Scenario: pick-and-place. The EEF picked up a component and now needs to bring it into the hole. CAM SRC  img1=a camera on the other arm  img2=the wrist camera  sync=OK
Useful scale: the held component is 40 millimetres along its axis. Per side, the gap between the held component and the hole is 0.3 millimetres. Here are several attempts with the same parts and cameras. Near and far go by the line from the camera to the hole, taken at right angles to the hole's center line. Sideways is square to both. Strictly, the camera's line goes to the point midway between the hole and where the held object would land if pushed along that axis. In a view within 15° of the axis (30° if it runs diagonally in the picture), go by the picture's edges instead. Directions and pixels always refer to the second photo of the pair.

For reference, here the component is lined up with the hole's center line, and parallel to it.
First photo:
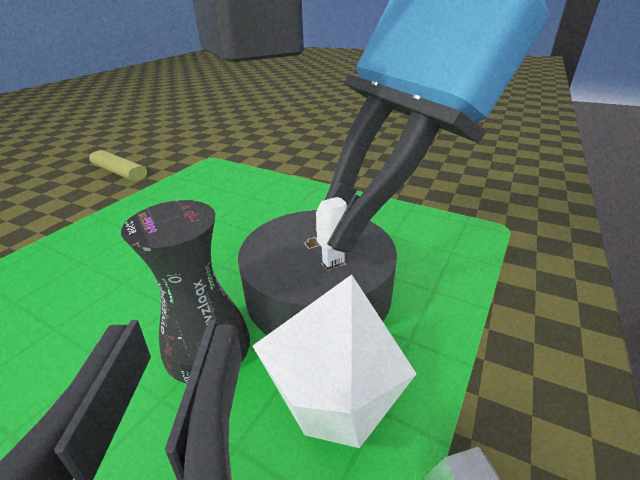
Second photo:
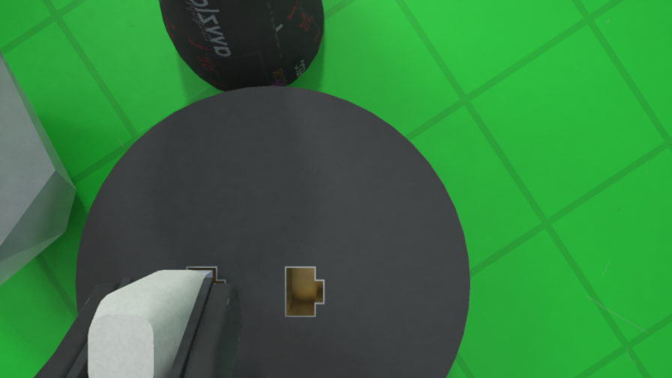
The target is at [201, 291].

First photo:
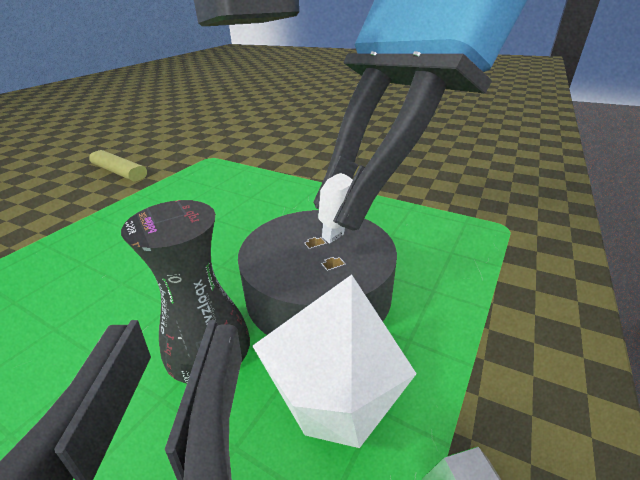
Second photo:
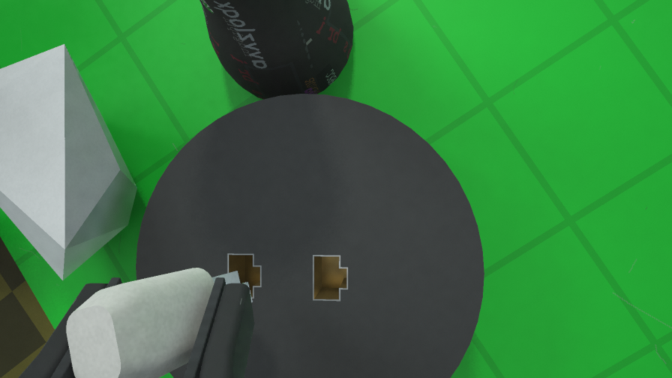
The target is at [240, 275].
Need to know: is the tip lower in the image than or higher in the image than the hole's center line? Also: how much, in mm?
lower, 2 mm
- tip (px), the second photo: [232, 296]
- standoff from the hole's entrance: 18 mm

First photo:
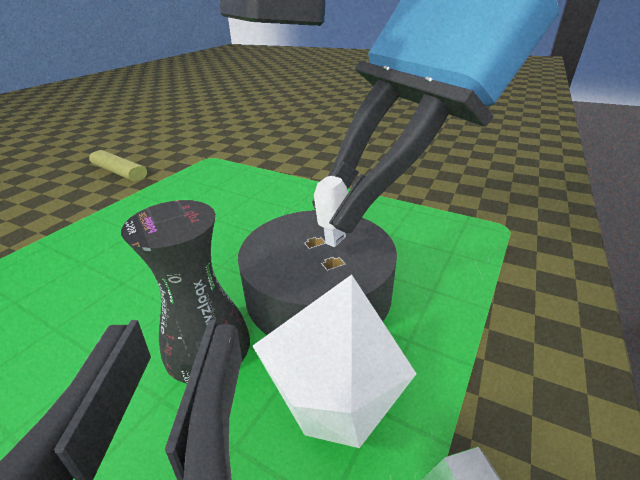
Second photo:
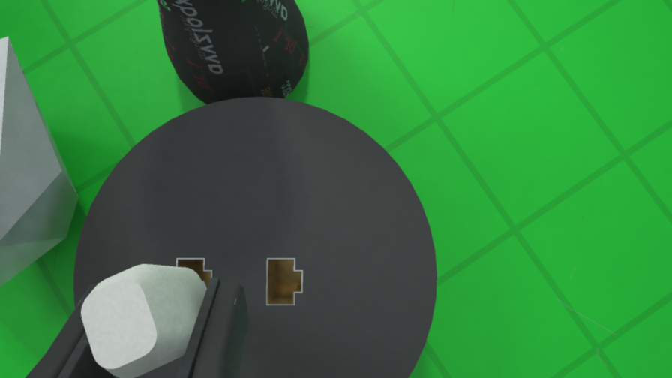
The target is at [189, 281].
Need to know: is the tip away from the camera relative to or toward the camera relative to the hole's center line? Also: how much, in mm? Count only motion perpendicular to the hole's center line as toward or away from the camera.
toward, 4 mm
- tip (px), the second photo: [200, 308]
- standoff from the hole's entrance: 11 mm

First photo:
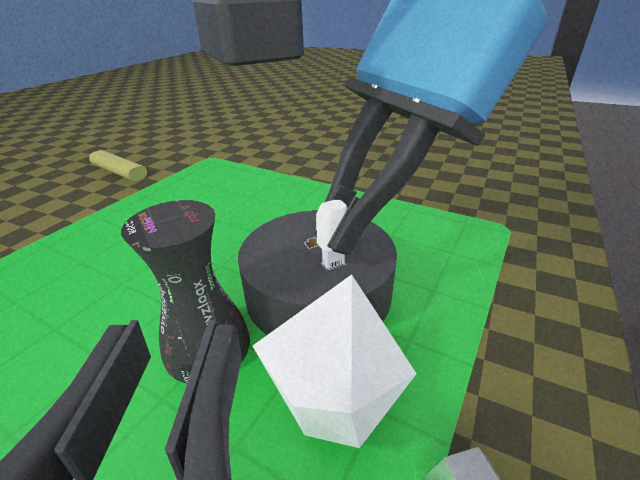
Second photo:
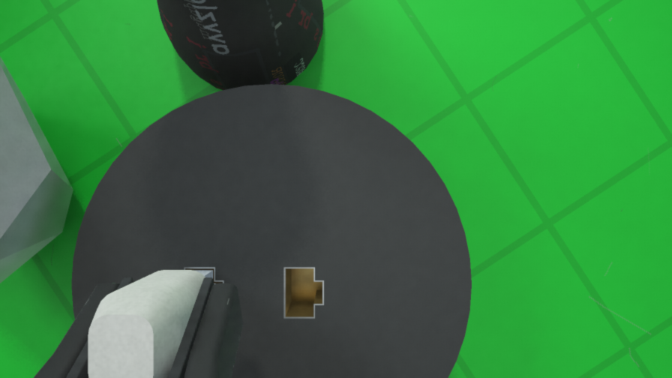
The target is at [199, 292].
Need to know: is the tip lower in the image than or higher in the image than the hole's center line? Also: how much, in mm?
0 mm
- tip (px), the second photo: [200, 293]
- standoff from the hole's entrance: 0 mm

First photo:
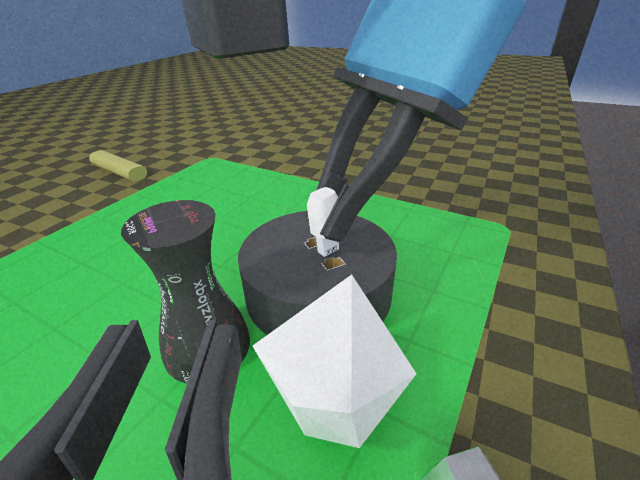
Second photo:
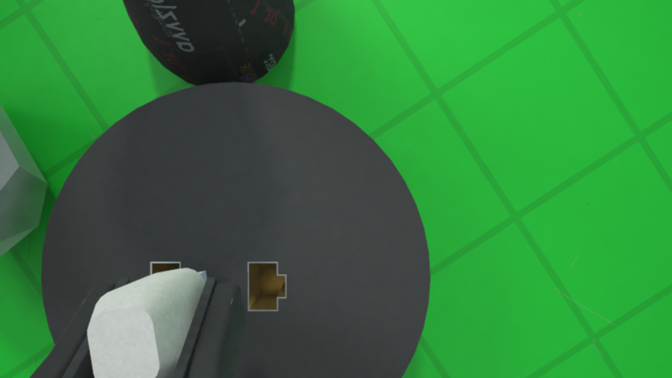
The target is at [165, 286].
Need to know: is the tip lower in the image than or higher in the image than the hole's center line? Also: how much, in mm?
lower, 2 mm
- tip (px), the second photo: [196, 295]
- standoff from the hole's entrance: 3 mm

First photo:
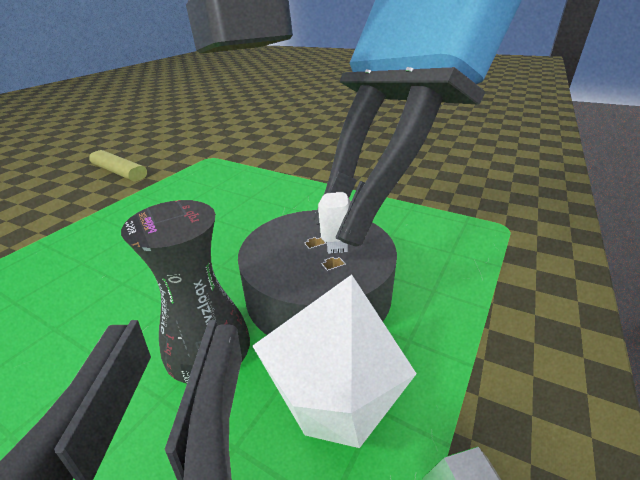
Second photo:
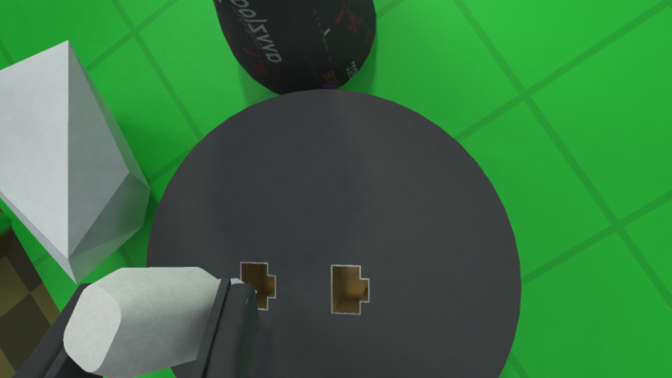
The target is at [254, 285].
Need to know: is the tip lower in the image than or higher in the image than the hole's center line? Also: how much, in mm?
lower, 2 mm
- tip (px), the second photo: [237, 305]
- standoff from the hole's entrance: 11 mm
